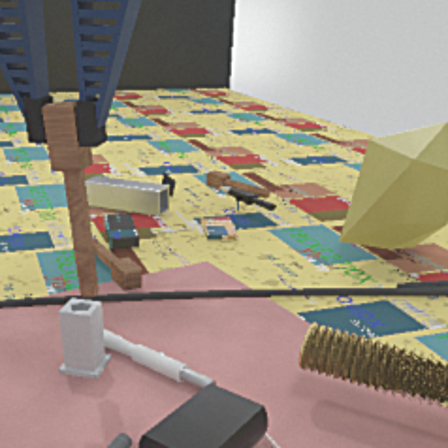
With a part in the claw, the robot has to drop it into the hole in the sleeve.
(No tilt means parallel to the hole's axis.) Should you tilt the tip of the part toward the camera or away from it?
away
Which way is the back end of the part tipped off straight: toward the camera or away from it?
The back end is tipped away from the camera.
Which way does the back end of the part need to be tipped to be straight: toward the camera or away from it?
The back end needs to be tipped toward the camera.
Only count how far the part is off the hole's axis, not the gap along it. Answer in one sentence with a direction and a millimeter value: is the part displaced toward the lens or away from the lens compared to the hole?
It is displaced 8.0 mm toward the lens.
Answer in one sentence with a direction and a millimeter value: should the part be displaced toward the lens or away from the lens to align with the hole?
It should be displaced 8.0 mm away from the lens.
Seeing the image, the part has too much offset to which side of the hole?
The right
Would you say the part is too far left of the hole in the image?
No
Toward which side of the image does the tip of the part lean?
Right
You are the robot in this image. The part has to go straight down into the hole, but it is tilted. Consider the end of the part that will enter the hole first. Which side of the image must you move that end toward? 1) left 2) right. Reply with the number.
1
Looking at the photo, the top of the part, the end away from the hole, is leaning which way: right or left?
left
